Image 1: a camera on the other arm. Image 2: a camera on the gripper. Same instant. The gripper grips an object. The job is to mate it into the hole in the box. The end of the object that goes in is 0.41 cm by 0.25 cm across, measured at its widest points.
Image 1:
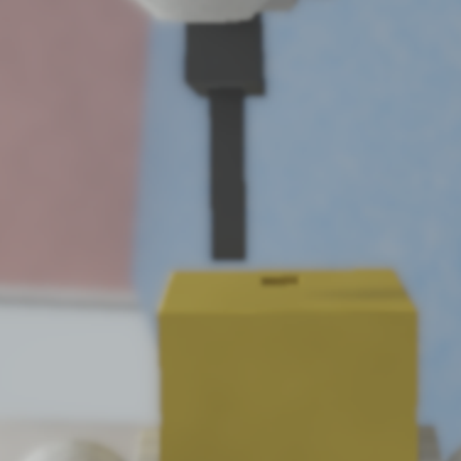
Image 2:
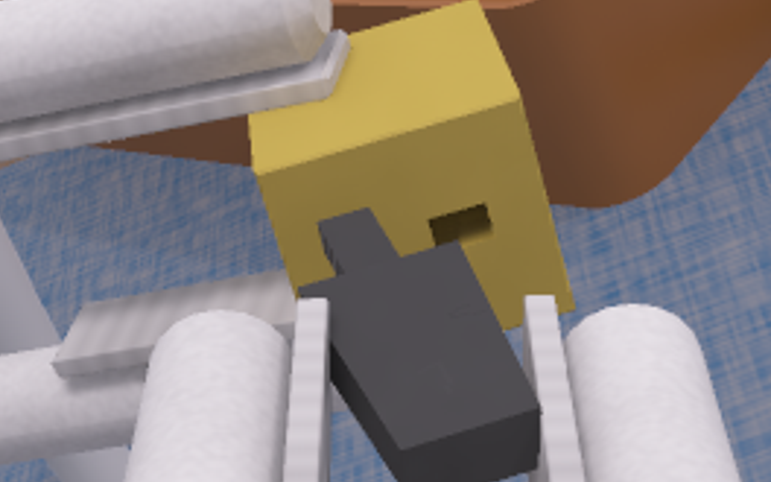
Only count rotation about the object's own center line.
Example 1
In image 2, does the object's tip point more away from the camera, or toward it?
Away

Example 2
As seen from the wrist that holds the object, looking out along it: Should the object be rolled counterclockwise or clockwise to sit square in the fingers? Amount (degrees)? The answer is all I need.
Clockwise, 11°

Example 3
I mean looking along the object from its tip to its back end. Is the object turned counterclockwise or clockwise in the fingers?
Clockwise

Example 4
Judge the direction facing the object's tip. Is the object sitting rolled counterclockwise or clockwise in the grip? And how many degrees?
Clockwise, 11°
